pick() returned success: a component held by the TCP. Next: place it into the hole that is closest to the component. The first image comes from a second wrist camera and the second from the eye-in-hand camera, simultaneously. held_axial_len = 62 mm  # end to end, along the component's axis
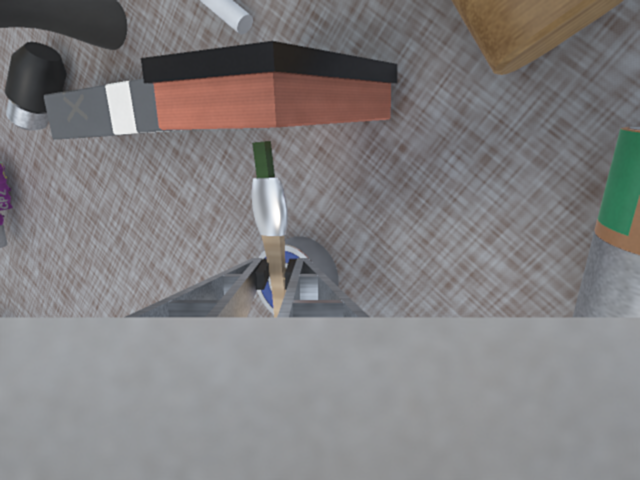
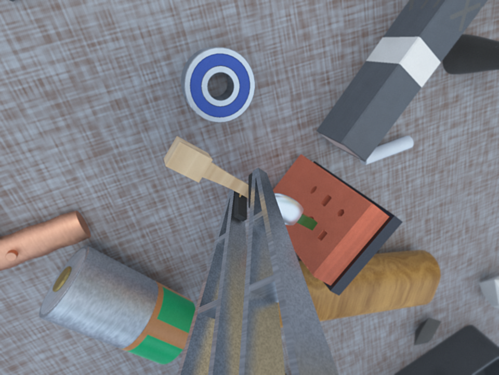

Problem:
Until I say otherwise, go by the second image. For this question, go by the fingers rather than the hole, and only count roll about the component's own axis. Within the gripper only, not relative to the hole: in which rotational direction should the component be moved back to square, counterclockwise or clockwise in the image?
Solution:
Clockwise

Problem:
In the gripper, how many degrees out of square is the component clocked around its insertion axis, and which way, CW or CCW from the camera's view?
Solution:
32° CCW

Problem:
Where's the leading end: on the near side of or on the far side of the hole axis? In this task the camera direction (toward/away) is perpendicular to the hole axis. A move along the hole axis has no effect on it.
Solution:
Far side

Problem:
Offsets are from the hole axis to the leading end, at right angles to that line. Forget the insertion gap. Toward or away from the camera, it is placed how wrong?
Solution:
Too far away from the camera

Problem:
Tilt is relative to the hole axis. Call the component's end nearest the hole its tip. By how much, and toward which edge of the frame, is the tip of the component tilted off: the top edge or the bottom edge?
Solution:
4° toward the top edge

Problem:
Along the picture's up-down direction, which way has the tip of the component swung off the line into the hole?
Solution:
Upward
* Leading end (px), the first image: (261, 141)
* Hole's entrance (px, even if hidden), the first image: (254, 126)
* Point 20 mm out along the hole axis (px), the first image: (260, 211)
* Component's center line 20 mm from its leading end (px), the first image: (271, 222)
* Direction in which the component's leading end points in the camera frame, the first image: [-0.10, -0.97, -0.23]
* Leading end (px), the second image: (313, 225)
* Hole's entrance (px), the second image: (322, 235)
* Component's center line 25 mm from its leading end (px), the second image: (264, 199)
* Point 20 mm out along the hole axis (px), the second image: (286, 212)
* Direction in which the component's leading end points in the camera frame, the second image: [0.79, 0.42, 0.45]
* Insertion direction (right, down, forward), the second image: [0.75, 0.48, 0.46]
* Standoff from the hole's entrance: 3.6 mm
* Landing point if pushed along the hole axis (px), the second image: (319, 229)
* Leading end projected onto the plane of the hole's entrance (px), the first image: (260, 126)
